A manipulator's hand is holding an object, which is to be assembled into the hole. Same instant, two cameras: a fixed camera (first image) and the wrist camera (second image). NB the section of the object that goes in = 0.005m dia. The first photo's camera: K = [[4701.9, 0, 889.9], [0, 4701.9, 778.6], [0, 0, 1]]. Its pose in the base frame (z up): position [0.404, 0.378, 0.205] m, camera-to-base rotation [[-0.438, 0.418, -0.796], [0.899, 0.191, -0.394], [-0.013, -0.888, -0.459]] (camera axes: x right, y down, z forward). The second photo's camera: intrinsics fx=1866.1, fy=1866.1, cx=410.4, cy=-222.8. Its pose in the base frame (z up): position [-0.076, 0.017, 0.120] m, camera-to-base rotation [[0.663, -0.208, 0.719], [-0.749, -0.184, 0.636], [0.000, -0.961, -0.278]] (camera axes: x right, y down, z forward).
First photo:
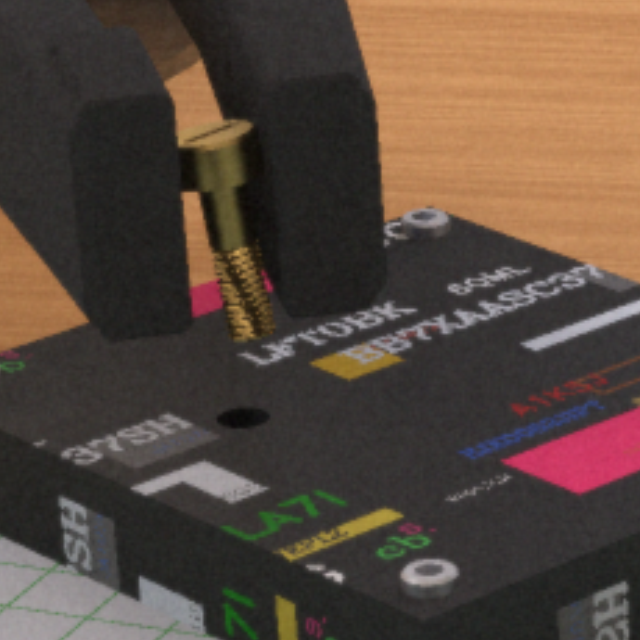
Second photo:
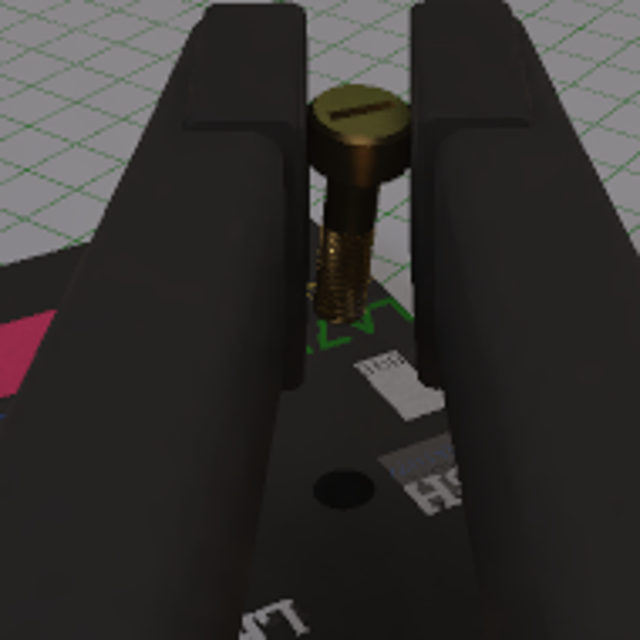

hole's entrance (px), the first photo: (242, 418)
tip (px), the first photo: (252, 333)
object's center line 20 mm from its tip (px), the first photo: (212, 145)
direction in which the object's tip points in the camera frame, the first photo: [0.15, 0.91, 0.39]
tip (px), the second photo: (338, 309)
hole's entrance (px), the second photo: (344, 489)
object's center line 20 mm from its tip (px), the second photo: (360, 122)
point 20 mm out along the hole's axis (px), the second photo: (341, 290)
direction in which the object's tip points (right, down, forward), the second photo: [-0.11, 0.92, 0.37]
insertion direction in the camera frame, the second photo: [0.00, 0.96, 0.28]
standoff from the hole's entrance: 12.7 mm
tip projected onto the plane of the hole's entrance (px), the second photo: (340, 429)
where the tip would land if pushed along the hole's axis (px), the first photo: (262, 448)
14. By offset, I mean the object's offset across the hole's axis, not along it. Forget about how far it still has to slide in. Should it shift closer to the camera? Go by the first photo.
No
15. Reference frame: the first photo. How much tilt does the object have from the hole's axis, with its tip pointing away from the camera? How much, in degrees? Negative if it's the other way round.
-5
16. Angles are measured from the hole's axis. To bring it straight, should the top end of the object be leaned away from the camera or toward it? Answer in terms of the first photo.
Lean it 5 degrees toward the camera.
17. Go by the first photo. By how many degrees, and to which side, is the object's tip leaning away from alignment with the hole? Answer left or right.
7 degrees, right
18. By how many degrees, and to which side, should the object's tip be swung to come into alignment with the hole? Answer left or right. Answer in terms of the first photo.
7 degrees, left
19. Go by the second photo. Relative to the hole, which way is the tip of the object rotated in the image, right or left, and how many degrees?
Left, 6 degrees
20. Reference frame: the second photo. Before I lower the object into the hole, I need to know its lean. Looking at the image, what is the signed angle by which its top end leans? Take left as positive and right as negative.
-6°
